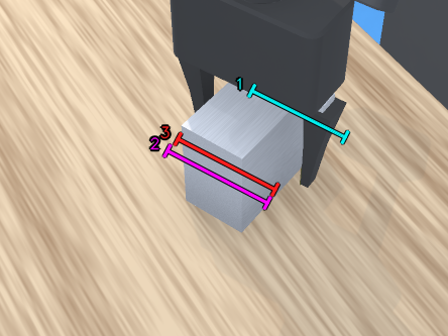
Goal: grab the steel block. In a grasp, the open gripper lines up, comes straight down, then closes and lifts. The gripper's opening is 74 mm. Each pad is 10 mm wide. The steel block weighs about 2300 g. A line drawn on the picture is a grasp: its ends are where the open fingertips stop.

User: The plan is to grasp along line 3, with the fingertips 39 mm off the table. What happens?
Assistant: It swings in the fingers, since they grip too far from its center of mass.
